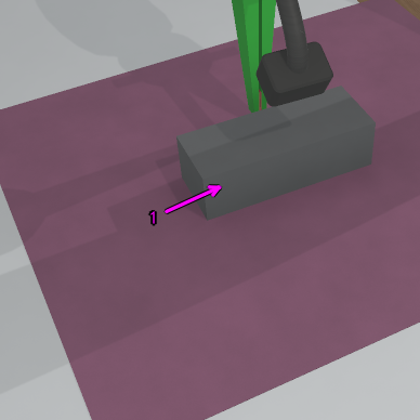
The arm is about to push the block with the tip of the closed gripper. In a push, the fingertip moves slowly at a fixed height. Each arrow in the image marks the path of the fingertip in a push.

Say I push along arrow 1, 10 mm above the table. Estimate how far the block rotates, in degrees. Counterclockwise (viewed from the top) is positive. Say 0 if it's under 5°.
0
